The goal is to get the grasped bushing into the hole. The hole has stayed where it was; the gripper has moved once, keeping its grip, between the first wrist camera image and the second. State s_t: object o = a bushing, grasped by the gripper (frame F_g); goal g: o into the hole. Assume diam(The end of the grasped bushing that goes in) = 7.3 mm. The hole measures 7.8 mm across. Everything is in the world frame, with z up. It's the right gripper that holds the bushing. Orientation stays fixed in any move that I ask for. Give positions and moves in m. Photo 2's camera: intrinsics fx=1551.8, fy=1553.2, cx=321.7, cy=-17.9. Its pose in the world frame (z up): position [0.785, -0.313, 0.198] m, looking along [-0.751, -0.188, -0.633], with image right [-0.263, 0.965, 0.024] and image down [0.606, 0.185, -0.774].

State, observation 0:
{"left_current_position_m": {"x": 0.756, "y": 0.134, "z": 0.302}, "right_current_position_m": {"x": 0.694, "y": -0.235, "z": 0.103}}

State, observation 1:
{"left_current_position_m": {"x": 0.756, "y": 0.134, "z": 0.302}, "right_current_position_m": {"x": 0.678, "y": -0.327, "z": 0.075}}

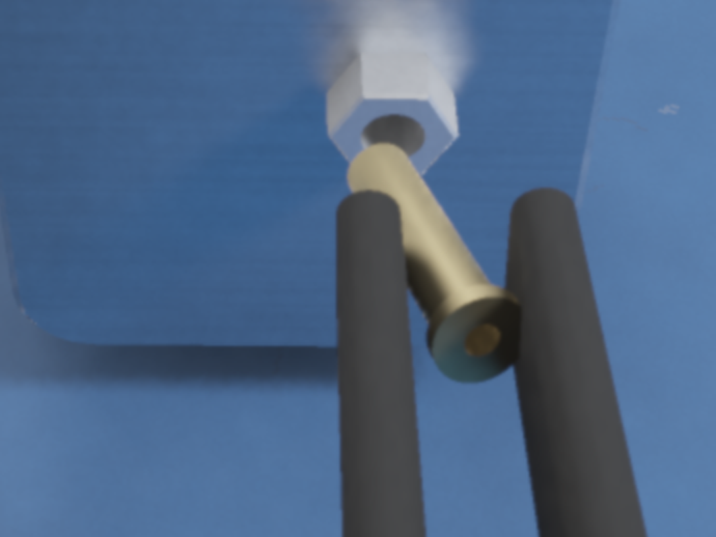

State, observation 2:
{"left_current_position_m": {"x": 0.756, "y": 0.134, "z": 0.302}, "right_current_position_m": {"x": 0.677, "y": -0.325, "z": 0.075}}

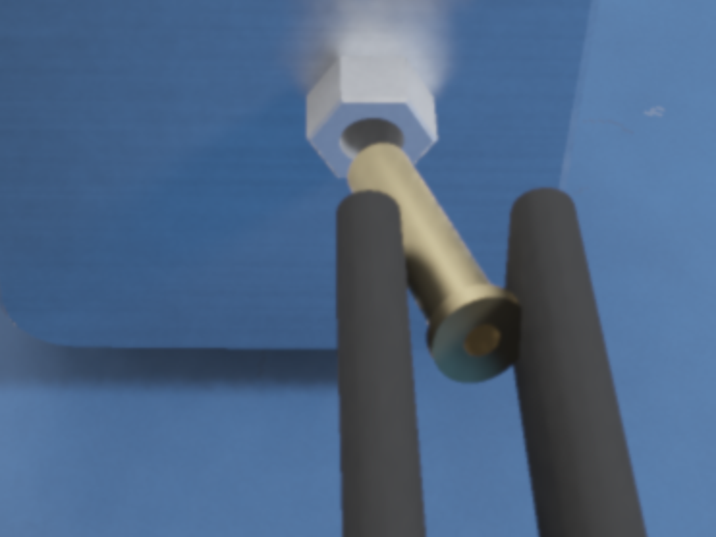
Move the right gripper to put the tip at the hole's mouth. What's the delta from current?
{"x": -0.009, "y": -0.003, "z": -0.005}
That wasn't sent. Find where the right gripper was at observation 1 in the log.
{"x": 0.678, "y": -0.327, "z": 0.075}
